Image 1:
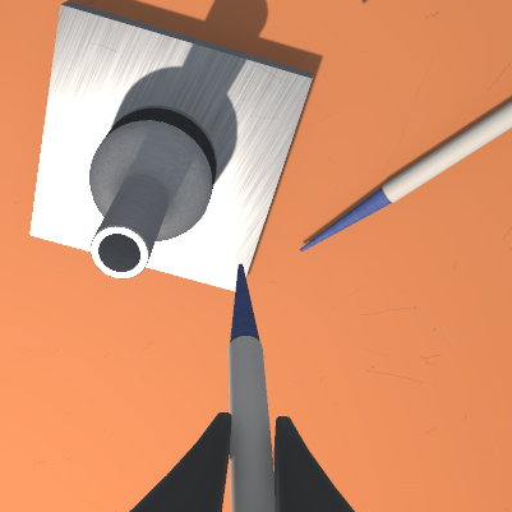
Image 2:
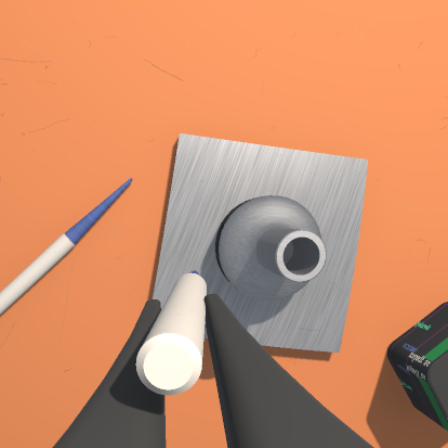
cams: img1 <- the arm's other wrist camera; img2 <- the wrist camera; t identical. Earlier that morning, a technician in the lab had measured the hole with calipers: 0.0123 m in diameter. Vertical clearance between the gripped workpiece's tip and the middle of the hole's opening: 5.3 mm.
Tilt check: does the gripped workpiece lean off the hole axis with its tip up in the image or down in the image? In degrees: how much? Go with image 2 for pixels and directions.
0°
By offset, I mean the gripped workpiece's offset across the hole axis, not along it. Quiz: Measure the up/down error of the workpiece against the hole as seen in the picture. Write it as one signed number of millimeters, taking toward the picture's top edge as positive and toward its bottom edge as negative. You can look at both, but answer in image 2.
-3 mm
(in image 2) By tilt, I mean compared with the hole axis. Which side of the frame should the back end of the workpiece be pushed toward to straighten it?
Right
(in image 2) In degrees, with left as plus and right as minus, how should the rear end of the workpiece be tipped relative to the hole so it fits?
-5°
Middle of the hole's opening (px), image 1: [119, 253]
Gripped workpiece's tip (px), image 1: [240, 266]
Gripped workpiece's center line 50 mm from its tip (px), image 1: [246, 374]
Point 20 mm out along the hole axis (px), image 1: [104, 287]
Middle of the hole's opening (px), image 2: [301, 256]
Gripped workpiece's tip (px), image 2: [195, 272]
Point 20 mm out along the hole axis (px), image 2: [317, 260]
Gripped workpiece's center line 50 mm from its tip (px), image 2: [189, 294]
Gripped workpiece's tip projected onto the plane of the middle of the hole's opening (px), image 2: [194, 271]
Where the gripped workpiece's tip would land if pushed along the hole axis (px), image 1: [241, 257]
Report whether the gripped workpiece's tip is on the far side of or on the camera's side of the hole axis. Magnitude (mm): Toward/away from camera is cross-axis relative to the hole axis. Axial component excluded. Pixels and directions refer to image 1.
Camera's side, 9 mm
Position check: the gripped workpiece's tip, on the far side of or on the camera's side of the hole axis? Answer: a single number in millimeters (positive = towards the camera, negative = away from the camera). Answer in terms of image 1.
9
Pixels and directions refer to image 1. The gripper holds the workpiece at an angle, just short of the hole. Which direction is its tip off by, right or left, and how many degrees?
Left, 4 degrees
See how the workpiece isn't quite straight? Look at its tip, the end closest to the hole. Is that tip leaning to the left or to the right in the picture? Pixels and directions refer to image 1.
Left
